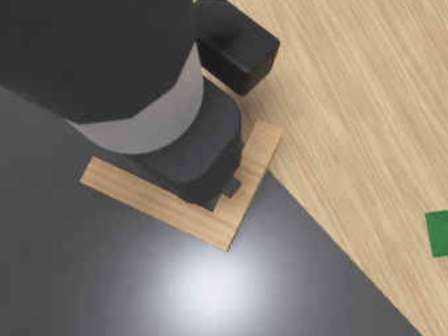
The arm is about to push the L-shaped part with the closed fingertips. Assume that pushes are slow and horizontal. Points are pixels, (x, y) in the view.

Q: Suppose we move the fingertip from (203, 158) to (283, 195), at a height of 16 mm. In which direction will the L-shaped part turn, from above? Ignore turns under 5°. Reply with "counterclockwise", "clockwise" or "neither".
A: clockwise
